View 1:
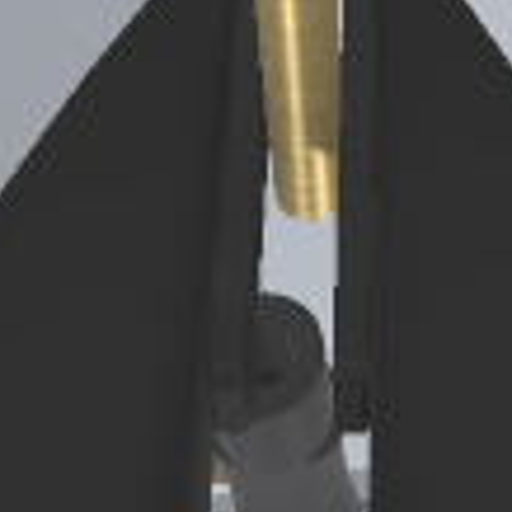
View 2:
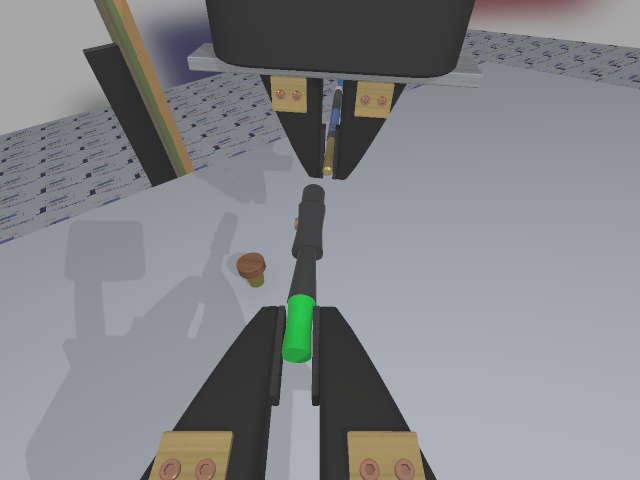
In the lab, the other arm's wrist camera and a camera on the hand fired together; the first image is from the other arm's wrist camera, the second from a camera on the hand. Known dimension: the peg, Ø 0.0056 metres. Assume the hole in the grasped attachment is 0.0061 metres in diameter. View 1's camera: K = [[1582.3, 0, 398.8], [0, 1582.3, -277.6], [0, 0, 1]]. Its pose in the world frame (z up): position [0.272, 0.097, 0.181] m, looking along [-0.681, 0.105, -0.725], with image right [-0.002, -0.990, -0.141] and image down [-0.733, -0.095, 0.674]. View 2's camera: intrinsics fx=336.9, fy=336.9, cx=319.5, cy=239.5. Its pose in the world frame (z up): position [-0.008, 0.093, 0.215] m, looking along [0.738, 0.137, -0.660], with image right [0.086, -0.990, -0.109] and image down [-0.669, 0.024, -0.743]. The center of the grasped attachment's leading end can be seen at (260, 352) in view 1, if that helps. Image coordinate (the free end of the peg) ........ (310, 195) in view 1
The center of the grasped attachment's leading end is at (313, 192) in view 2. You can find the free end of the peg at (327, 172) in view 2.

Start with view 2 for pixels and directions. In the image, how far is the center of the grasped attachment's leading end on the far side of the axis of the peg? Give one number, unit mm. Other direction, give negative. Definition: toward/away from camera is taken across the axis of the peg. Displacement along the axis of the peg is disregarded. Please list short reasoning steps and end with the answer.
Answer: View 2: leading end at (313, 192), peg at (327, 172)
View 1: leading end at (260, 352), peg at (310, 195)
Let g be the gap along the axis, d the offset away from view 2's camera, and s the offset to the right in view 2
s ≈ -5.4 mm
In view 2 it looks 11.2 mm out along the axis: 0.51 g + 0.86 d + 0.02 s = 11.2
In view 1 it looks 12.9 mm out along the axis: 0.52 g - 0.85 d = 12.9
Solving: g = 23.5 mm, d = -0.8 mm
So: -0.8

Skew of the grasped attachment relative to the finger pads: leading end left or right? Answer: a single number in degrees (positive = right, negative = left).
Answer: 3

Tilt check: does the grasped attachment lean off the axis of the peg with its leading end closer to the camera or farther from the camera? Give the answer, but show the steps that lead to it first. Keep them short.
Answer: If it were straight, the grasped attachment would be seen about 34° from end-on
It's seen about 37° from end-on
Its back end leans 37 - 34 = 3° farther from the camera, so its leading end points closer to the camera
So: closer

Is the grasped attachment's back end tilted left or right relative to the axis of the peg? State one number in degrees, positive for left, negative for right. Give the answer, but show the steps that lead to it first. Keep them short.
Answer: Leading end at (313, 192)
50 mm back along its center line: (305, 266)
If it were straight, that would be at (301, 261)
The difference has a component of 5.0 px right
At about 2.47 px/mm, that's 5.0 / 2.47 = 2.0 mm
Its back end leans asin(2.0 / 50) = 2° that way, so its leading end points left
So: -2
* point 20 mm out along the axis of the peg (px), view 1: (319, 319)
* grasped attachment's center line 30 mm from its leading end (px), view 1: (289, 477)
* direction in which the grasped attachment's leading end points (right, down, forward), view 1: [-0.04, -0.70, -0.71]
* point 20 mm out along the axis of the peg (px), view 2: (324, 191)
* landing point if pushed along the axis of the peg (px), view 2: (318, 169)
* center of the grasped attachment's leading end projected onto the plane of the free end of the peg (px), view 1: (242, 210)

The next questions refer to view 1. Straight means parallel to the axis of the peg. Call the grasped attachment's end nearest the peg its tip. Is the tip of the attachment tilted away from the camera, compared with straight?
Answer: No

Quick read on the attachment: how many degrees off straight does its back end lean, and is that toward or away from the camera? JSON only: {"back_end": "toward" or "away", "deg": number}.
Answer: {"back_end": "away", "deg": 3}

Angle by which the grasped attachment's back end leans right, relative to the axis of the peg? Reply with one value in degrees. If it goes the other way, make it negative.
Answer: 2

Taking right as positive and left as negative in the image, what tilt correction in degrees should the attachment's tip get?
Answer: 2°
